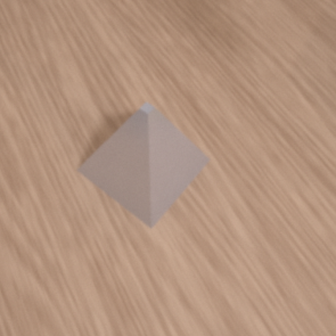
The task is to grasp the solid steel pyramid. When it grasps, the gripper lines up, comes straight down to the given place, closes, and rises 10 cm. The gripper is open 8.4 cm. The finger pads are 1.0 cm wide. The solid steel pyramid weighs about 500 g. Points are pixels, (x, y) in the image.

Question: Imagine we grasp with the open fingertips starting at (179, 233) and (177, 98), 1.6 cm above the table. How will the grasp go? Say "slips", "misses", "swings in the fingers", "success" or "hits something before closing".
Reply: slips
